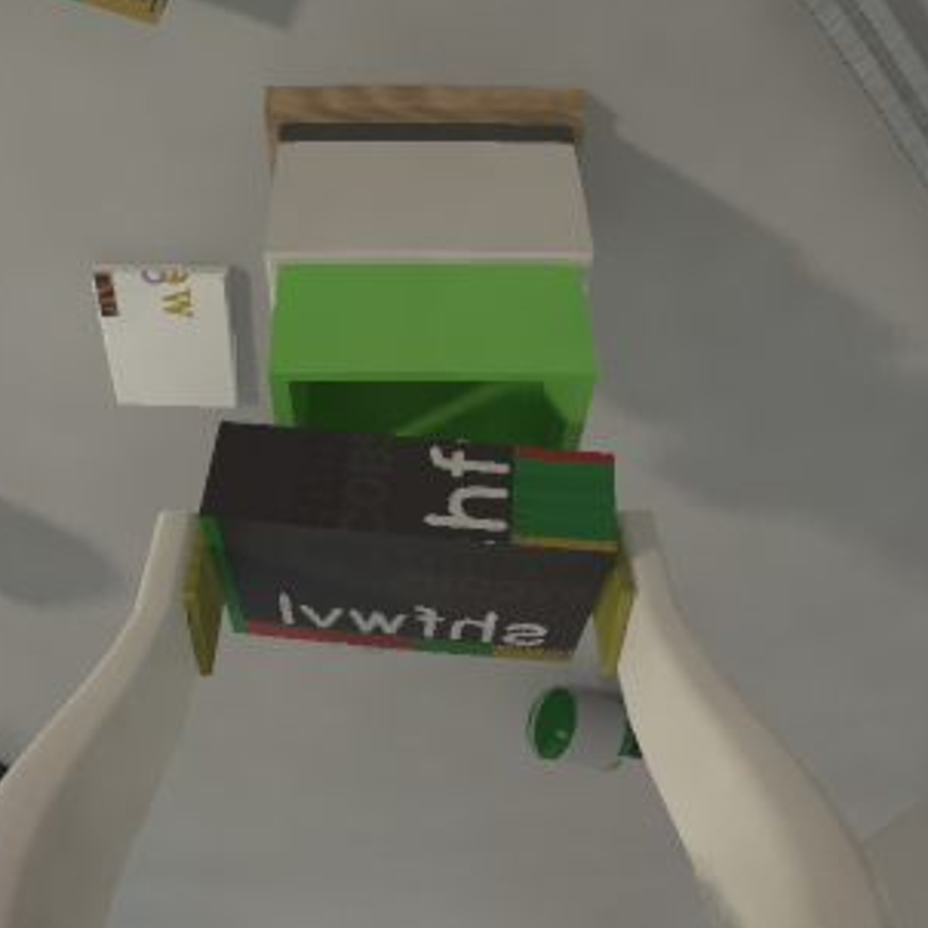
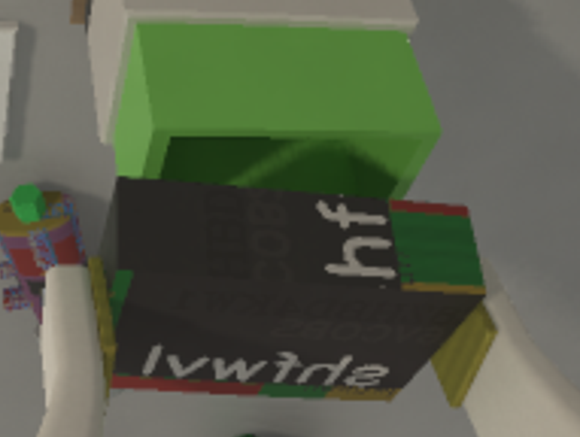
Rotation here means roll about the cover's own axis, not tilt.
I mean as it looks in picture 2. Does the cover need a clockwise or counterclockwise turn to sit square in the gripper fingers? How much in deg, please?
0.8° counterclockwise
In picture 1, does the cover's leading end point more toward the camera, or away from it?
Away
